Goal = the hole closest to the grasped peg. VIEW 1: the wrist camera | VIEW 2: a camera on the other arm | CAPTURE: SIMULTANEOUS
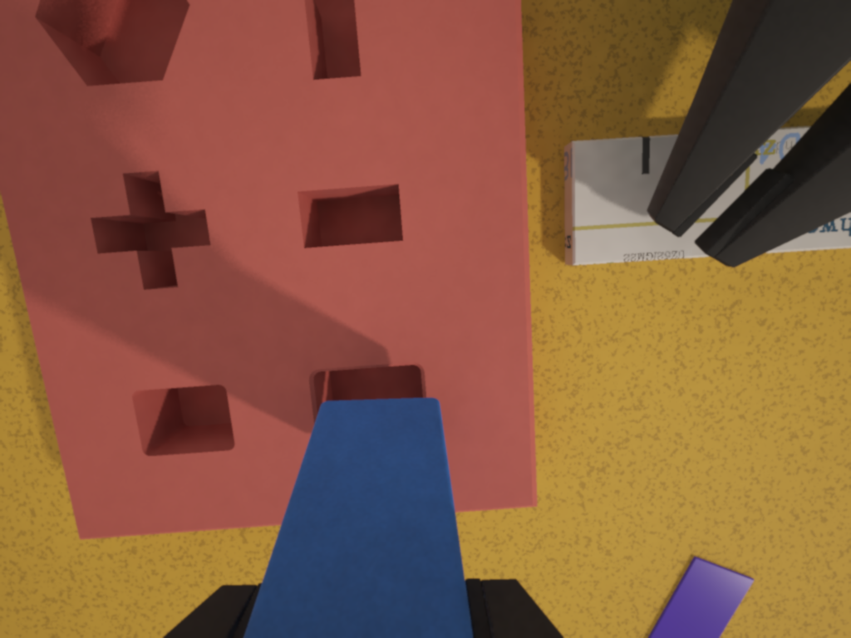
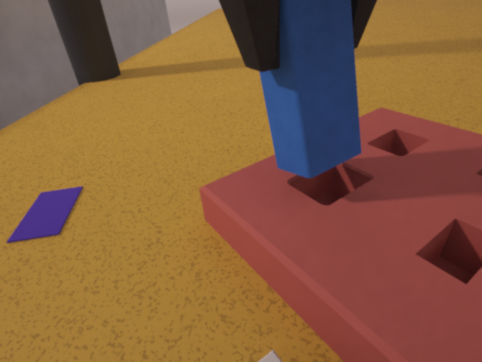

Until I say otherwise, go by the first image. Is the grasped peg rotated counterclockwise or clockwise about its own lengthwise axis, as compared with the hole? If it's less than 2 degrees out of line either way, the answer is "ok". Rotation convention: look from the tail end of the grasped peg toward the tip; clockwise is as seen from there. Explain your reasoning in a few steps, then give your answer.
Across its tip, its midline runs from (324, 436) to (439, 432)
Matched to the hole, that would run from (324, 439) to (439, 430)
So it's rolled about 3° clockwise
So: clockwise
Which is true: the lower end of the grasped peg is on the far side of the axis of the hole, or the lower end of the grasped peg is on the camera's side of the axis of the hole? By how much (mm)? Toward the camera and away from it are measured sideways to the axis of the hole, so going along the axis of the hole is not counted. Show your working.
The first image: tip at (382, 434), hole at (369, 407)
The second image: tip at (318, 160), hole at (329, 179)
Let g be the gap along the axis, d the offset away from the first image's camera, and s the offset to the right in the first image
s ≈ 5.0 mm
In the first image it looks 5.7 mm out along the axis: 0.39 g + 0.92 d - 0.05 s = 5.7
In the second image it looks 7.6 mm out along the axis: 0.84 g + 0.45 d - 0.31 s = 7.6
Solving: g = 9.6 mm, d = 2.4 mm
So: far side, 2.4 mm
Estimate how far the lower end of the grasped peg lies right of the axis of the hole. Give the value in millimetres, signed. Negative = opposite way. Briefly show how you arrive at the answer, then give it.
Tip at (382, 434), hole at (369, 407)
Gap along the axis ≈ 9.7 mm
Pushed straight in, it lands at (385, 419)
Its miss has a component of 17.9 px right
Scale that way ≈ 3.58 px/mm
Offset = 17.9 / 3.58 = 5.0 mm
So: 5.0
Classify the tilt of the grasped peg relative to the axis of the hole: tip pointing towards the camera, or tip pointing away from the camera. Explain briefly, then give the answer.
If it were straight, the grasped peg would be seen about 26° from end-on
It's seen about 39° from end-on
Its tail end leans 39 - 26 = 13° away from the camera, so its tip points towards the camera
So: towards
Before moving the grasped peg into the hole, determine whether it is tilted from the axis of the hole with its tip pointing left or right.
left
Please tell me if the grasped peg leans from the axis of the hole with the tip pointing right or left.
left
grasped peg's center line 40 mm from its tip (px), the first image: (369, 599)
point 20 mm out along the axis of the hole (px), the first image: (359, 441)
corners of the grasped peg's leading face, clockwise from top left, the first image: (319, 401), (440, 397), (439, 465), (328, 469)
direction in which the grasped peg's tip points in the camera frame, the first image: [-0.04, -0.38, 0.93]
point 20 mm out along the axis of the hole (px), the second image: (334, 137)
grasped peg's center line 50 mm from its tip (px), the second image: (301, 30)
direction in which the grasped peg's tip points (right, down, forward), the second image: [0.22, 0.90, 0.38]
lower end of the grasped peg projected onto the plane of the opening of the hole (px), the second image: (317, 179)
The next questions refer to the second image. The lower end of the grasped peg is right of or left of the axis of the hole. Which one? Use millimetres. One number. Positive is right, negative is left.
-5.4
